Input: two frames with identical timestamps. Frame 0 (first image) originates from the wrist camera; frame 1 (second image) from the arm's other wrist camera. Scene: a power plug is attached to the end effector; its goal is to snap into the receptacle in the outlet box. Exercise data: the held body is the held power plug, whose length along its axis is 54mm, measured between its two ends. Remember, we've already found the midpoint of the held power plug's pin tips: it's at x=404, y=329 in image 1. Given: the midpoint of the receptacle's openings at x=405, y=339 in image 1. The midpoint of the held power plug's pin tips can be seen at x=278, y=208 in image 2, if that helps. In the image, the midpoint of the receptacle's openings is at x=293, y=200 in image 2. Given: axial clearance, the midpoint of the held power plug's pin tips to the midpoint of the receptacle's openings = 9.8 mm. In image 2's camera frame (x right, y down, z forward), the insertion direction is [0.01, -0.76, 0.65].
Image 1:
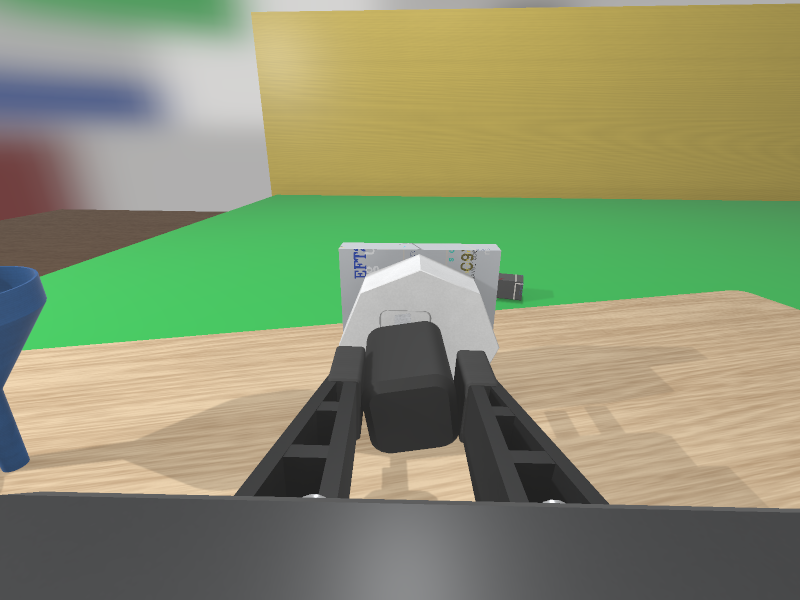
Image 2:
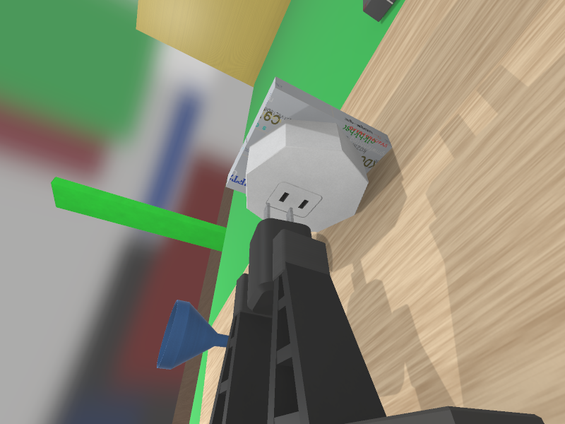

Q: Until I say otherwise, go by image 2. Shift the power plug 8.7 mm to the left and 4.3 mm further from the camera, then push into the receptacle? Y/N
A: No. That move goes the wrong way. Swing the power plug's tail end 3° to the left, pivoting on its tip. Roll it 8° clockwise, as seen from its tail end. Move the power plug 8.7 mm to the right and 4.3 mm further from the camera. Then push it straight in.

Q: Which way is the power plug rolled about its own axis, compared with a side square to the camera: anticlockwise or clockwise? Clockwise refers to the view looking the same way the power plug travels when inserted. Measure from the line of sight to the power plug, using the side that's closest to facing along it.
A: clockwise

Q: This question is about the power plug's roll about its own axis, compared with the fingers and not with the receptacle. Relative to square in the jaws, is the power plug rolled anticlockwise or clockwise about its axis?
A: anticlockwise
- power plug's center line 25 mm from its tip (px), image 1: x=407, y=363
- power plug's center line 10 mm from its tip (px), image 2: x=278, y=222
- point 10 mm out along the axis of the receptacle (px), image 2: x=294, y=214
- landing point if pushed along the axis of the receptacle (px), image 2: x=278, y=195
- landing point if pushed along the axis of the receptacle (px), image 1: x=404, y=319

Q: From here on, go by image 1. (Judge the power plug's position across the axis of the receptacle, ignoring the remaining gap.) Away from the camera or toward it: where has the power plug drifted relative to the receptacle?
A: Toward it

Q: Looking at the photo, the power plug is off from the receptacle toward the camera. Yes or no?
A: Yes
